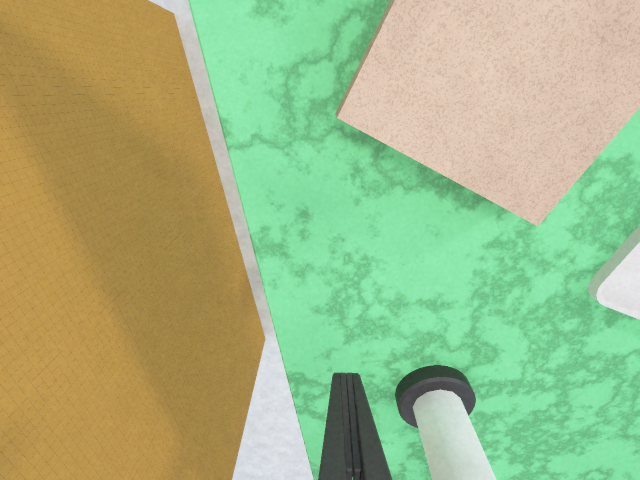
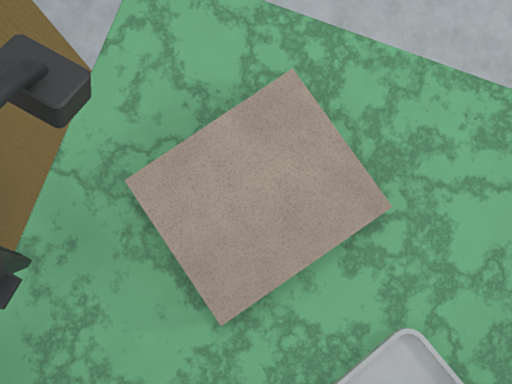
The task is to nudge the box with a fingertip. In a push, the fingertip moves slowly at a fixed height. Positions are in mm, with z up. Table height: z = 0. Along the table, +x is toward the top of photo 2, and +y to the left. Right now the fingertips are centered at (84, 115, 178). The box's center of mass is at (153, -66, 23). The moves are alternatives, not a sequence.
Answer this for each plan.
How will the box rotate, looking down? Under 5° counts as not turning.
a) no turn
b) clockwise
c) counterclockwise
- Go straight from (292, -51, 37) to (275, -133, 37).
b
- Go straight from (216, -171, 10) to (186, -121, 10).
a
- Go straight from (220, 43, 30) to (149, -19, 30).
c
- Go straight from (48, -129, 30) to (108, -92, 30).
a
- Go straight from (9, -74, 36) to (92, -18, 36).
b
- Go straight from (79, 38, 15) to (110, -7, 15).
a
